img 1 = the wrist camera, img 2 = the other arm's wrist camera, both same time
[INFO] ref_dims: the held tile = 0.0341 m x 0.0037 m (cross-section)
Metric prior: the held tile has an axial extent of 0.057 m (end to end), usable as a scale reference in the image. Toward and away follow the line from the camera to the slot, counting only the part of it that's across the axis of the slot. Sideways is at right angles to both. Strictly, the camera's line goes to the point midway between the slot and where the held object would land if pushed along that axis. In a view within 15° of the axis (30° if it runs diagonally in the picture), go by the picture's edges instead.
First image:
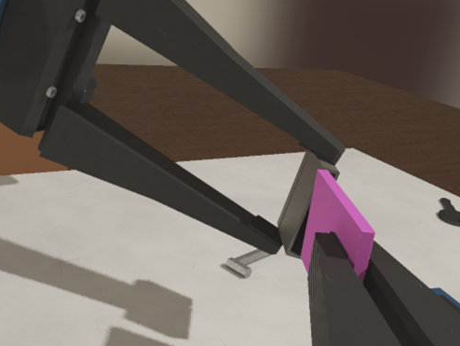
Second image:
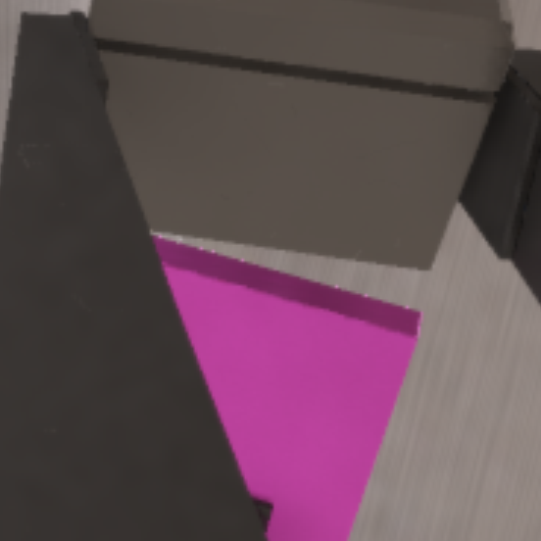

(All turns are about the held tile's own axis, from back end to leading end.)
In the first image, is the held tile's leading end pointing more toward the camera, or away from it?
Away
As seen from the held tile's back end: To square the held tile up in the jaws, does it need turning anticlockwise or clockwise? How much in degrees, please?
Anticlockwise, 1 deg
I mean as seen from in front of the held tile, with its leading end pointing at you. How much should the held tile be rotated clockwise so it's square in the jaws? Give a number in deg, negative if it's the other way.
1
